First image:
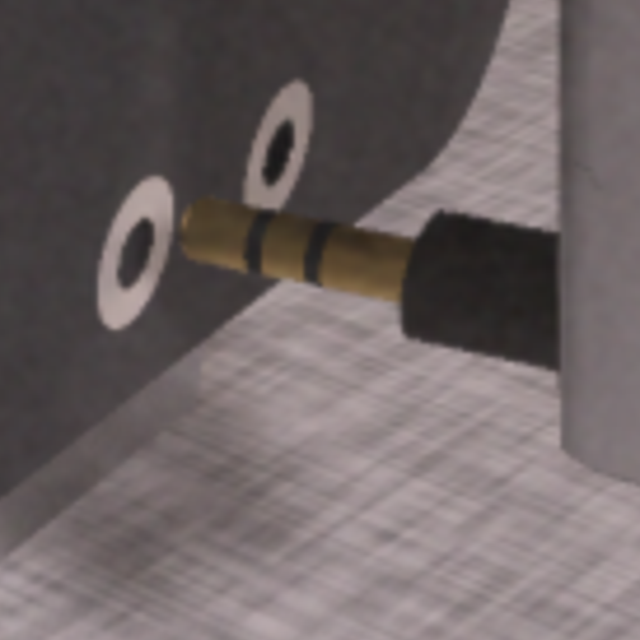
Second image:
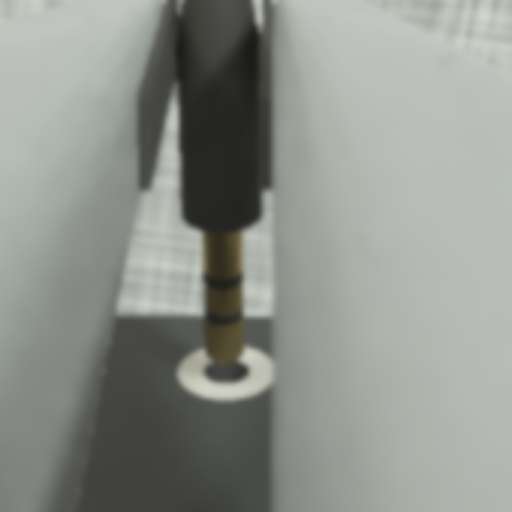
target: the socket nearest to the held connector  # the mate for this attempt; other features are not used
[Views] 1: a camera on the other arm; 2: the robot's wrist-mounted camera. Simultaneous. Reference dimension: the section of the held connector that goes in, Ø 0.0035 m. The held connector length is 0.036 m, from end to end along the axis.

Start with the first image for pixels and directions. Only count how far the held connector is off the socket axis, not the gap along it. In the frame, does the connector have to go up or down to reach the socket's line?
It has to go down in the frame.
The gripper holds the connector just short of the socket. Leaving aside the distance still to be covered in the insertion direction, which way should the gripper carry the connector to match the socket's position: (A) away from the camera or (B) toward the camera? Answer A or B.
A
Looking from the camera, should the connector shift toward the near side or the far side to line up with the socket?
Far side
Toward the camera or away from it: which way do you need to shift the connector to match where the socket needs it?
Away
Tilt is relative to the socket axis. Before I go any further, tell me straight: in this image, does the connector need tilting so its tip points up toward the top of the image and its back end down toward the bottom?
Yes
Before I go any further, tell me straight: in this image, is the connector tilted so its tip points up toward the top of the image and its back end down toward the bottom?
No
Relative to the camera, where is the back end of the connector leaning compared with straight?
Toward the camera
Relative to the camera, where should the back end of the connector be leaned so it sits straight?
Away from the camera
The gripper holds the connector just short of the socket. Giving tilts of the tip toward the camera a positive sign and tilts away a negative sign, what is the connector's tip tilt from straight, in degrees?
-2°
